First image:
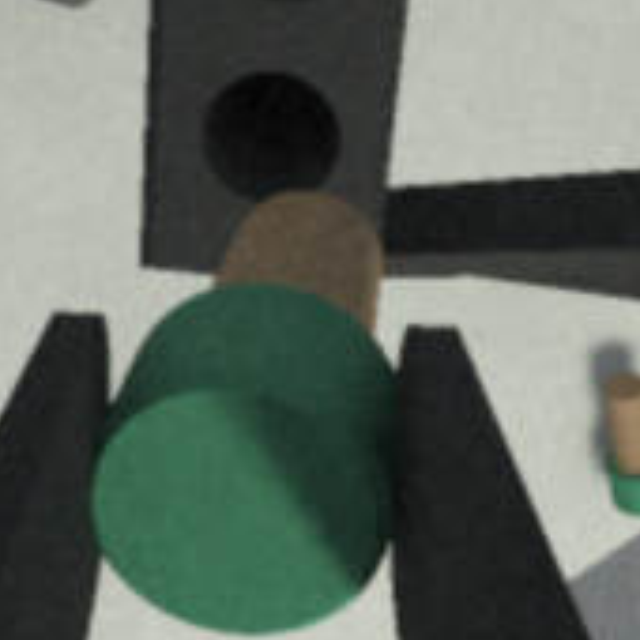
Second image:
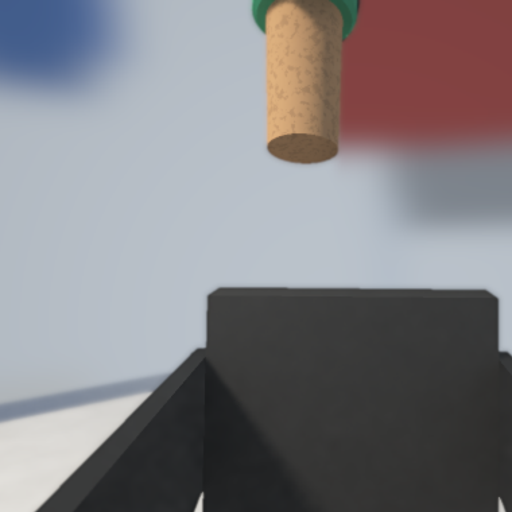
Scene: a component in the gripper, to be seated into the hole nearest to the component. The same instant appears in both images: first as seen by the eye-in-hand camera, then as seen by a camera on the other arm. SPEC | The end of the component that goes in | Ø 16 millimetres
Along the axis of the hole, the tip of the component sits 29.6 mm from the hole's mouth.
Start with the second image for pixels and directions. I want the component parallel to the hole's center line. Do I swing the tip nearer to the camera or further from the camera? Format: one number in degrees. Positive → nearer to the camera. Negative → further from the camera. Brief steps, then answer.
Tip at [302, 149]
30 mm back along its center line: [304, 14]
If it were straight, that would be at [304, 10]
The difference has a component of 4.0 px further from the camera
At about 3.07 px/mm, that's 4.0 / 3.07 = 1.3 mm
Its back end leans asin(1.3 / 30) = 2° that way, so its tip points nearer to the camera
Answer: -2
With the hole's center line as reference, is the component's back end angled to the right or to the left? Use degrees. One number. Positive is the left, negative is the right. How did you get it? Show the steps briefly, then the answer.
Tip at [302, 149]
30 mm back along its center line: [304, 14]
If it were straight, that would be at [304, 10]
The difference has a component of 0.2 px to the left
At about 4.72 px/mm, that's 0.2 / 4.72 = 0.0 mm
Its back end leans asin(0.0 / 30) = 0° that way
Answer: 0
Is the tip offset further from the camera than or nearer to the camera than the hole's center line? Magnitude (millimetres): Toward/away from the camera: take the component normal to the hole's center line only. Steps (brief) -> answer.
The second image: tip at [302, 149], hole at [313, 294]
The first image: tip at [306, 261], hole at [270, 139]
Let g be the gap along the axis, d the offset away from the second image's camera, and s the offset to the right in the second image
s ≈ -2.6 mm
In the second image it looks 30.1 mm out along the axis: 0.99 g - 0.1 d = 30.1
In the first image it looks 6.9 mm across the axis (right is positive): -0.96 d - 0.29 s = 6.9
Solving: g = 29.8 mm, d = -6.4 mm
Answer: 6.4 mm nearer
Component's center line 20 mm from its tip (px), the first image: [279, 354]
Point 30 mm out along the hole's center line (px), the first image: [241, 237]
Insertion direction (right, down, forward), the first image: [0.11, -0.41, 0.91]
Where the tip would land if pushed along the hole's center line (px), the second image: [300, 290]
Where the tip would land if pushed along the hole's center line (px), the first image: [325, 161]
